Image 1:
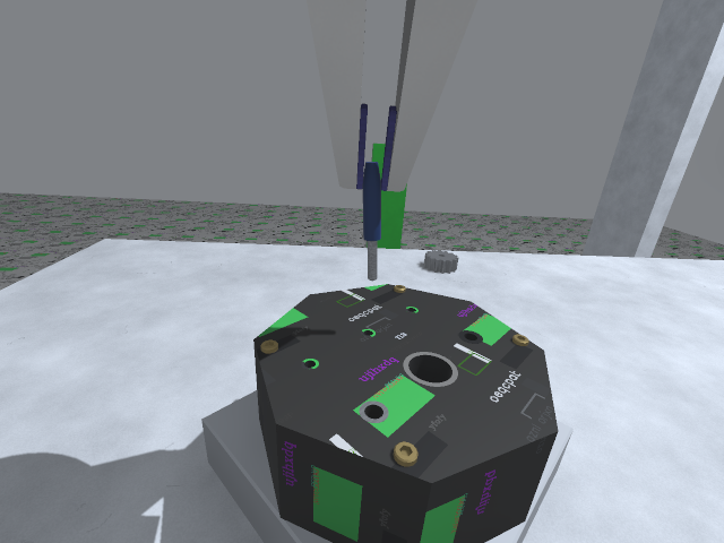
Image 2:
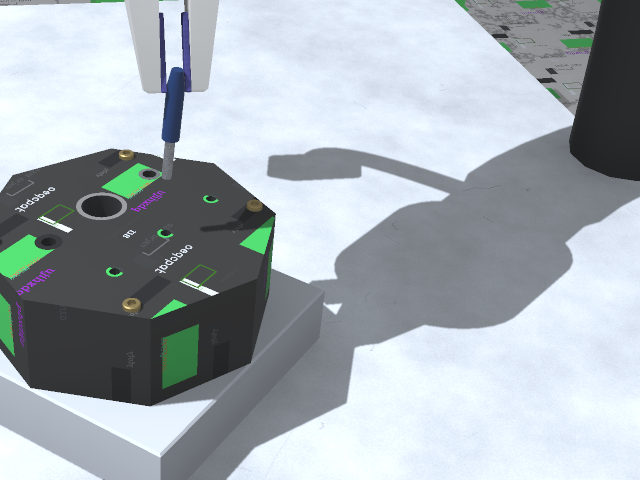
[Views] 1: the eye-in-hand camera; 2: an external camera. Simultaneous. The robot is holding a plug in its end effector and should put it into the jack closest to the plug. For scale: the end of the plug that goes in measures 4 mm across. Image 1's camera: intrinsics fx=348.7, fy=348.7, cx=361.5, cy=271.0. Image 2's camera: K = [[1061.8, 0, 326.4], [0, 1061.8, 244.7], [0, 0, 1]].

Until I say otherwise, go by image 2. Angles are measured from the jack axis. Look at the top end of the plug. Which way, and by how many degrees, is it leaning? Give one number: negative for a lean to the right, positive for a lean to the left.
-4°

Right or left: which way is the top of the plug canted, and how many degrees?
Right, 4 degrees

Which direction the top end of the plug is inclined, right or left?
It is inclined to the right.
